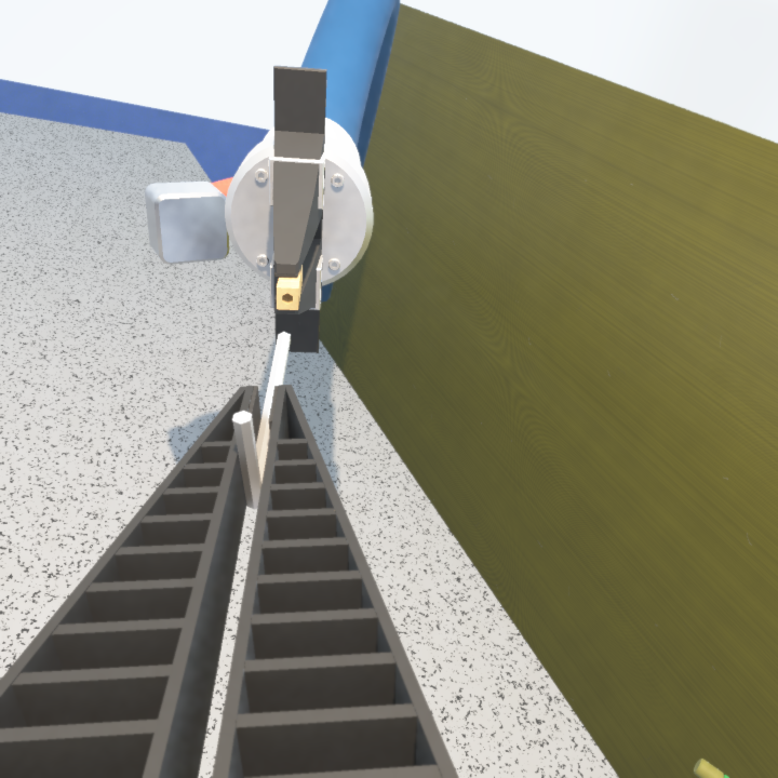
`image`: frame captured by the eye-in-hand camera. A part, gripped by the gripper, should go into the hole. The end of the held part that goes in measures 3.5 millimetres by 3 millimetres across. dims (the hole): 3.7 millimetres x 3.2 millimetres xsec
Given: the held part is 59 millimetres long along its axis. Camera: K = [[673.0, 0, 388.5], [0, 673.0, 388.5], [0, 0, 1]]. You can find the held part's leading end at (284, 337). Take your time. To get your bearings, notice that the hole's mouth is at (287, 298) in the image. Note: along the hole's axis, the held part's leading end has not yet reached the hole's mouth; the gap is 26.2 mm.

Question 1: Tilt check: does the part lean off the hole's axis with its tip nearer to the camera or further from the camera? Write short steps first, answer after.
Tip at (284, 337)
50 mm back along its center line: (259, 471)
If it were straight, that would be at (265, 446)
The difference has a component of 26.7 px further from the camera
At about 4.08 px/mm, that's 26.7 / 4.08 = 6.5 mm
Its rear end leans asin(6.5 / 50) = 7° that way, so its tip points nearer to the camera
=> nearer
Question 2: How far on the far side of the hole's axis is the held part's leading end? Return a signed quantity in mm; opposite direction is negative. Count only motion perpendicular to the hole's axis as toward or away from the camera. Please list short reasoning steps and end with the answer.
Tip at (284, 337), hole at (287, 298)
Gap along the axis ≈ 26.2 mm
Pushed straight in, it lands at (291, 298)
Its miss has a component of 0.8 px nearer to the camera
Scale that way ≈ 3.15 px/mm
Offset = 0.8 / 3.15 = 0.3 mm
=> -0.3
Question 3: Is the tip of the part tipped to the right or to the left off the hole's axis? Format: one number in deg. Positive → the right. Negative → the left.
0
